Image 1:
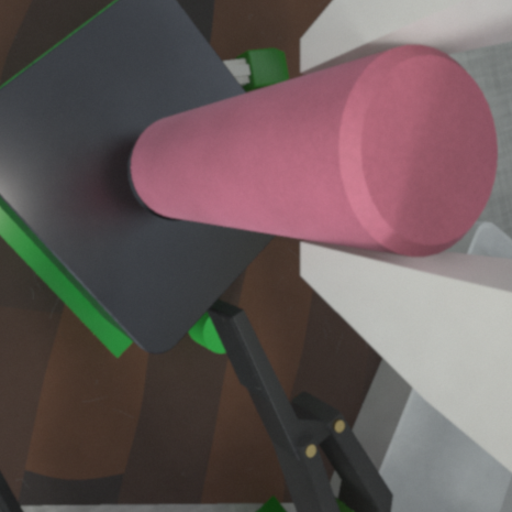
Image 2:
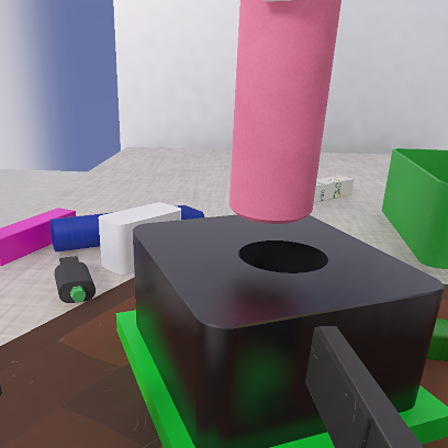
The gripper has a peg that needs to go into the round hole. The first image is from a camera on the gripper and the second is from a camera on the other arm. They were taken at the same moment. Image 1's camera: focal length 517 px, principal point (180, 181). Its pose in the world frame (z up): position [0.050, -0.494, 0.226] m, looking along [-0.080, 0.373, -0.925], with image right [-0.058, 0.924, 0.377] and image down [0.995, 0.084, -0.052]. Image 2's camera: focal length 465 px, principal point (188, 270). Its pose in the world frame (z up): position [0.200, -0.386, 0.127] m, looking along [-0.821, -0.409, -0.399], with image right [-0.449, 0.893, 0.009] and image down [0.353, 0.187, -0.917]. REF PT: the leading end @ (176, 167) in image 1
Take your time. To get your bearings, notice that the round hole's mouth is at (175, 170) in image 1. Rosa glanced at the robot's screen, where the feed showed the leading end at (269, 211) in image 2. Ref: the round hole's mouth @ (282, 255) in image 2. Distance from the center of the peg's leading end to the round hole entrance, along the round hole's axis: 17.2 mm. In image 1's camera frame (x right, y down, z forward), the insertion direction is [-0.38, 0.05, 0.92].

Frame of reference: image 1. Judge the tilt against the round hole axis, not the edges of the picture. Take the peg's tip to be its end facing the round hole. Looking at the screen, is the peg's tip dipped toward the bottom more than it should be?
No

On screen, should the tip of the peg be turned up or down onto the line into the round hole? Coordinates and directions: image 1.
down

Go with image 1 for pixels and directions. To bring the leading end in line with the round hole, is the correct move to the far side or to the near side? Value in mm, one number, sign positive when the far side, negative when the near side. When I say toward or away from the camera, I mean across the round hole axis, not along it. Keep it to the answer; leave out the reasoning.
+6

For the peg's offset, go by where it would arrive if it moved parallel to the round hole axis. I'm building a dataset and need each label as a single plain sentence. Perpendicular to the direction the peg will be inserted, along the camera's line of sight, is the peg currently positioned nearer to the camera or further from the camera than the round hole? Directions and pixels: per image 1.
It is positioned nearer to the camera.

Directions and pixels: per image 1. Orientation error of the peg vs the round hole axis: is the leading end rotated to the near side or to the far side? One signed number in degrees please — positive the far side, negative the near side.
-1

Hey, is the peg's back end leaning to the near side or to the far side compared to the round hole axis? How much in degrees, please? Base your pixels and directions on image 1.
1° to the far side

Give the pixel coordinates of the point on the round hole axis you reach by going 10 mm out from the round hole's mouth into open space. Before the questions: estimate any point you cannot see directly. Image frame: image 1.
(186, 168)

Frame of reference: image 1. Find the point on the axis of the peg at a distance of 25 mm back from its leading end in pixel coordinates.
(213, 164)

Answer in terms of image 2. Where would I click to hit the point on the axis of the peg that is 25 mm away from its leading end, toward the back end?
(276, 144)

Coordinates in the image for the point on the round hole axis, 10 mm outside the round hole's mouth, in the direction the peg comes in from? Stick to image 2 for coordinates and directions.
(285, 231)

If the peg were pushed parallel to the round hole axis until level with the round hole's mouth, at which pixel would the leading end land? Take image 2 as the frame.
(266, 253)

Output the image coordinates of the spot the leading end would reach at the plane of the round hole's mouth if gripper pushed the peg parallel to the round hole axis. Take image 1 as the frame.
(158, 171)
